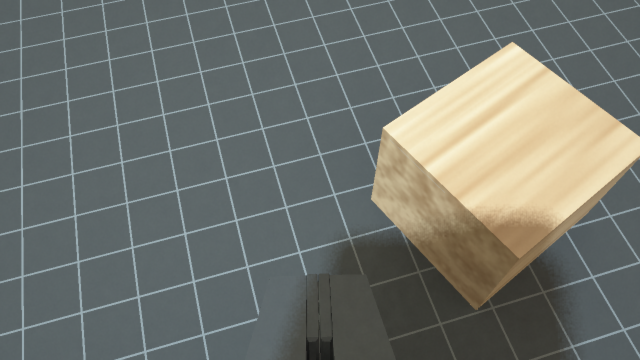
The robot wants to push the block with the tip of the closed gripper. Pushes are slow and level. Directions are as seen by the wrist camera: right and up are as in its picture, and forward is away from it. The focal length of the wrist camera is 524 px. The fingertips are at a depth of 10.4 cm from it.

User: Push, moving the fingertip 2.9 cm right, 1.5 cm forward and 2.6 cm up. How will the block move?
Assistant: It slides, and turns clockwise by about 15° (seen from above).

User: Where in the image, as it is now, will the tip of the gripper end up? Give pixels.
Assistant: (445, 180)
